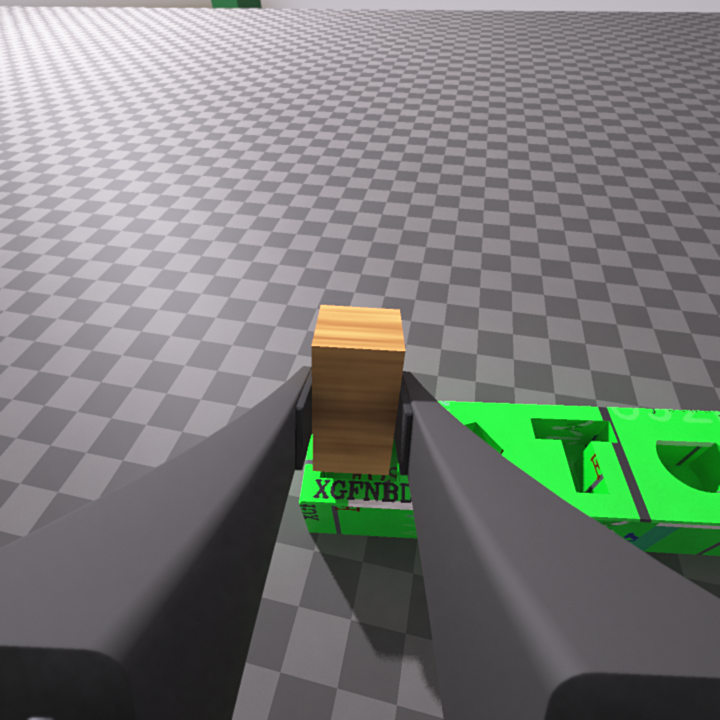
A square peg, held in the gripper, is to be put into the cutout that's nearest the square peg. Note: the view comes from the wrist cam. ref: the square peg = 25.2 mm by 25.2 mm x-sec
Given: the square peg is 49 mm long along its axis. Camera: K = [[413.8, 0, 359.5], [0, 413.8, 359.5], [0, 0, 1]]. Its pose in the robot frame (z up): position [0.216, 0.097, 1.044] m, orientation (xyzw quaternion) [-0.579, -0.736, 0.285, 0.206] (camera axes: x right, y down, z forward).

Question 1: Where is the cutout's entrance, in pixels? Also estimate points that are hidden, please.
(361, 444)

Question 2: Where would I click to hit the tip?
(351, 445)

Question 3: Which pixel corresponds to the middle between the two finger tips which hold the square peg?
(355, 392)

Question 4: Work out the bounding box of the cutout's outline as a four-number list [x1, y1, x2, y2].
[319, 411, 399, 481]

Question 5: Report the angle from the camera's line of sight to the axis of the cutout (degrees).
30

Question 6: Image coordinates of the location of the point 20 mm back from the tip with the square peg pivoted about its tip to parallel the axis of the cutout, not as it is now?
(349, 414)

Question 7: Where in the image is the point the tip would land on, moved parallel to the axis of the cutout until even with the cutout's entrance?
(352, 452)

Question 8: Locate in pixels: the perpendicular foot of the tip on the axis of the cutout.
(361, 438)

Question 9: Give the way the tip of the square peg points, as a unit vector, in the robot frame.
[0.28, -0.01, -0.96]

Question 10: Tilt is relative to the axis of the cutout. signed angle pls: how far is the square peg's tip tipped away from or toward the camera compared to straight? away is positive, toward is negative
-15°

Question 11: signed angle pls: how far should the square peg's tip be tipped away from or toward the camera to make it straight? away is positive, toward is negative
+15°

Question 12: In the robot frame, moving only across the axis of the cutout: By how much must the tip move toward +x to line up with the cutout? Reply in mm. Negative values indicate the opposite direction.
-4

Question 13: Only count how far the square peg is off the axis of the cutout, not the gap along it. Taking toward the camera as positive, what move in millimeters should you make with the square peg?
-3 mm

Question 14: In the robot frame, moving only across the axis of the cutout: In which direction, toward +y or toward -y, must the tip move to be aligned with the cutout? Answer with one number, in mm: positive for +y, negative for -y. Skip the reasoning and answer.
3

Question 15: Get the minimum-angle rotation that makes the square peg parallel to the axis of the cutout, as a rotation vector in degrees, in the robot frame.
[1, 16, 0]

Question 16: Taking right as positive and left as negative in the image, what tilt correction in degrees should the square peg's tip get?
6°

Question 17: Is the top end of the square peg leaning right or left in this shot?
Right.

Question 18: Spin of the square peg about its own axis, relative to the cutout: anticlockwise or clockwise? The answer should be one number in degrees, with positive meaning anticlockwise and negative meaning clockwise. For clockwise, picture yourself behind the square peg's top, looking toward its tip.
2
